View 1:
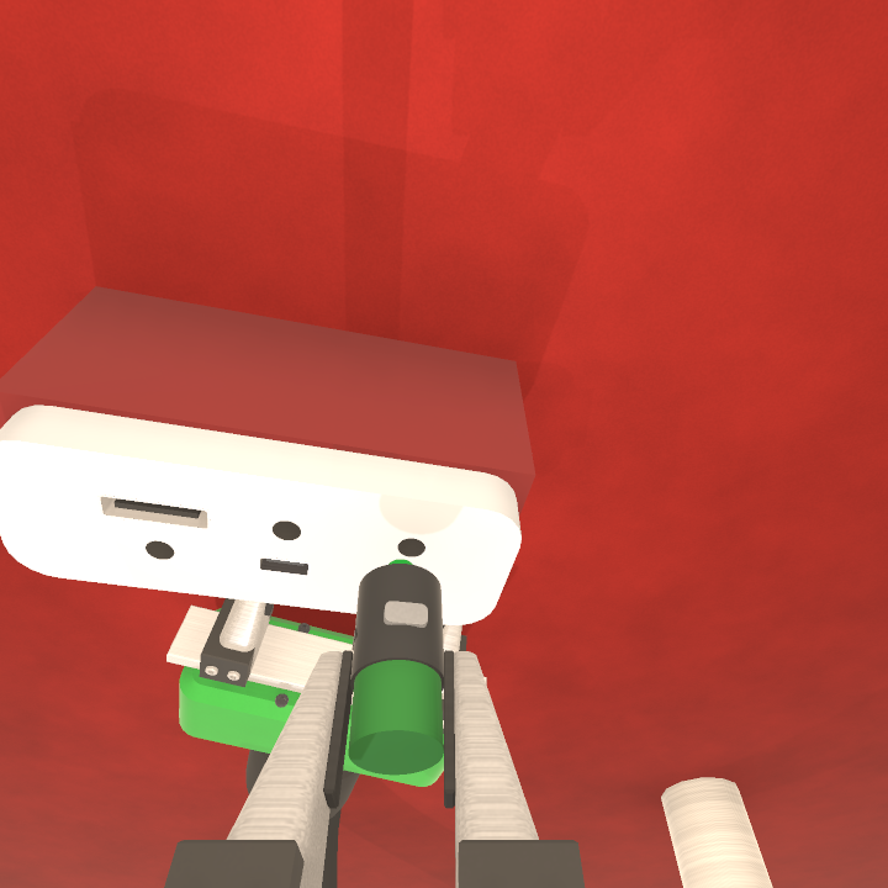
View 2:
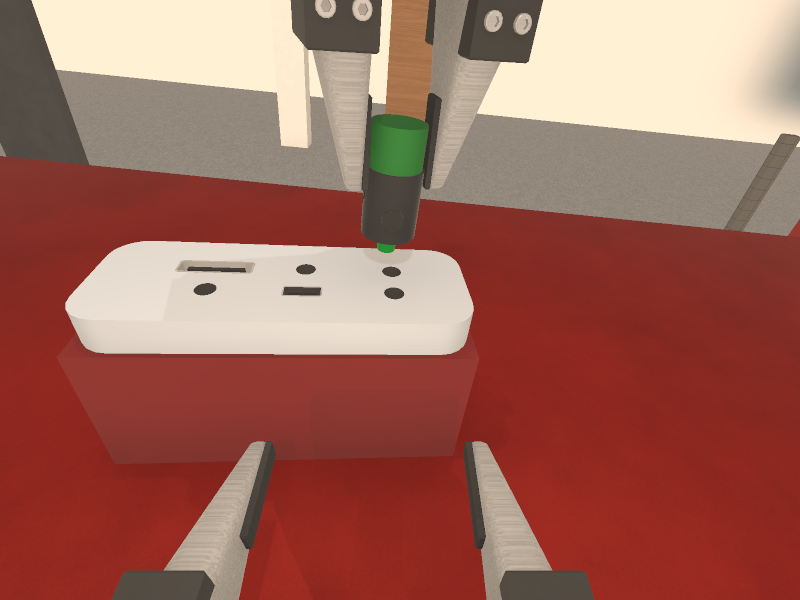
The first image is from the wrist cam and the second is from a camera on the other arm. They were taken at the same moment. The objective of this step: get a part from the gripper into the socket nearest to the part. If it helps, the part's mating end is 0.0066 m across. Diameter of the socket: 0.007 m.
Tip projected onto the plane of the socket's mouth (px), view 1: (402, 541)
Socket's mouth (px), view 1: (411, 547)
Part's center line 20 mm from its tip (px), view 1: (398, 640)
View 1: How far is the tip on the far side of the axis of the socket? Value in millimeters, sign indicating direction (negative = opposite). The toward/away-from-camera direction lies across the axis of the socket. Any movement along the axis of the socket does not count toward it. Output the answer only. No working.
-2
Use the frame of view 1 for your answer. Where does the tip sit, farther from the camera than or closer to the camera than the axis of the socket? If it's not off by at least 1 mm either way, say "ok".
Closer
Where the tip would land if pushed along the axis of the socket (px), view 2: (384, 268)
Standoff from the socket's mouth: 9 mm
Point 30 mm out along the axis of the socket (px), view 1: (405, 653)
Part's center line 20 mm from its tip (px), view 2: (391, 196)
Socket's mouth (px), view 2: (391, 271)
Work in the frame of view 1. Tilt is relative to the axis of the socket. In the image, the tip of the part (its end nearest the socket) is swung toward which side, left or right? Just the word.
left
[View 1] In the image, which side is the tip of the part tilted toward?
Left
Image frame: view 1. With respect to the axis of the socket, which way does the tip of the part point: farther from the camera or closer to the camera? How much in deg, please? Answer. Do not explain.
0.2° farther
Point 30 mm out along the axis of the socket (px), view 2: (398, 194)
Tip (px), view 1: (400, 567)
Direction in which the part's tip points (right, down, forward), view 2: [-0.12, 0.81, 0.58]
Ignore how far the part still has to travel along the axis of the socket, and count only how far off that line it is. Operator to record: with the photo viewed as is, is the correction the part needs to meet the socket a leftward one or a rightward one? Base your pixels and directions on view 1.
Rightward
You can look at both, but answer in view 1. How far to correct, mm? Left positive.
-2 mm
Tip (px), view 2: (385, 248)
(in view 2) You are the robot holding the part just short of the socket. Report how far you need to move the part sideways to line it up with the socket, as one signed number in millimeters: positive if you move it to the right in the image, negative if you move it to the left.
+3 mm
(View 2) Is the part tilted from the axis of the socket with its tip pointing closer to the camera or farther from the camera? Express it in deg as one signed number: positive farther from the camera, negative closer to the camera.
-0.7
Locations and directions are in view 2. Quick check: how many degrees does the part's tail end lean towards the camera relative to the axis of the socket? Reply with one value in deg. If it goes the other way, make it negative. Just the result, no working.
-0.7
